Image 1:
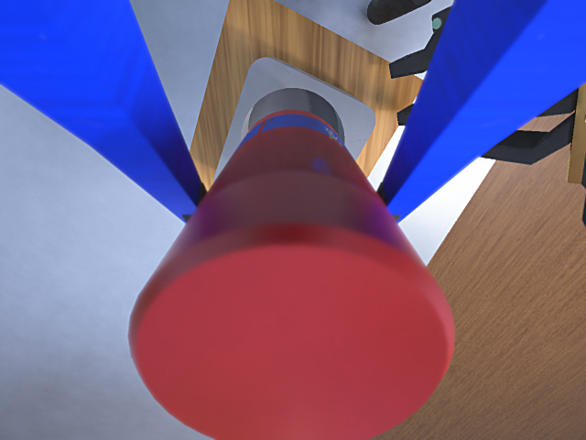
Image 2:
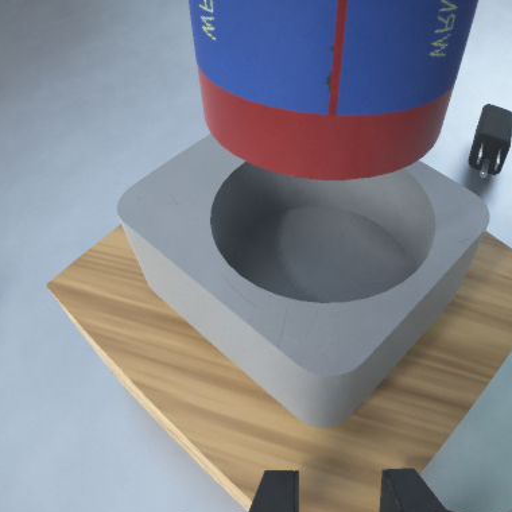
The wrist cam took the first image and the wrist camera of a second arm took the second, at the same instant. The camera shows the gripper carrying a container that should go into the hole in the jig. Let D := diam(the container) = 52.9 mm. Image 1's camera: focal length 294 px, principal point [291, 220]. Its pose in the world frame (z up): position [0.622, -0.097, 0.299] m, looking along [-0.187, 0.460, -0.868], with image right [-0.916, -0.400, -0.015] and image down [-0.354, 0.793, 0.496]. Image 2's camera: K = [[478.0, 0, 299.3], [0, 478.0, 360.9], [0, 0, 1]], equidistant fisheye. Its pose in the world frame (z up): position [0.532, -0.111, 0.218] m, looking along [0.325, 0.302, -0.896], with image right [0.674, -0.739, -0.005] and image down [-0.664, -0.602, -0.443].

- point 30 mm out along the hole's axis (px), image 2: [327, 119]
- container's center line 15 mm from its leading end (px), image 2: [327, 51]
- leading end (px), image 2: [323, 108]
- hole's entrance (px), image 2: [323, 208]
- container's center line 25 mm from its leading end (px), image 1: [291, 181]
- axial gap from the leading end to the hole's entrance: 32.8 mm
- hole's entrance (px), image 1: [292, 144]
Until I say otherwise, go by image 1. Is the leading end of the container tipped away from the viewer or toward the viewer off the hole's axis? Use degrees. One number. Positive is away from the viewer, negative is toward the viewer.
2
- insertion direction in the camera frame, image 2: [0.00, 0.44, 0.90]
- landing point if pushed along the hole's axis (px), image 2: [319, 207]
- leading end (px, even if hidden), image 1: [291, 164]
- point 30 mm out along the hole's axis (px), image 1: [291, 160]
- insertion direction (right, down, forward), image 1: [0.01, -0.50, 0.87]
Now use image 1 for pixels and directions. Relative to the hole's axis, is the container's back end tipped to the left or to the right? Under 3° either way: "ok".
ok
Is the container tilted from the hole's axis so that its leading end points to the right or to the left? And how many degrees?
1° left
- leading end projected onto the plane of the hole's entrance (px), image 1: [292, 146]
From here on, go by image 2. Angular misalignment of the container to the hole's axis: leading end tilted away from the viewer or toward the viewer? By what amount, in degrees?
1° away
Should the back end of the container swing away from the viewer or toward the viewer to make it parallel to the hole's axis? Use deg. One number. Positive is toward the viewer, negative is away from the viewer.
-1
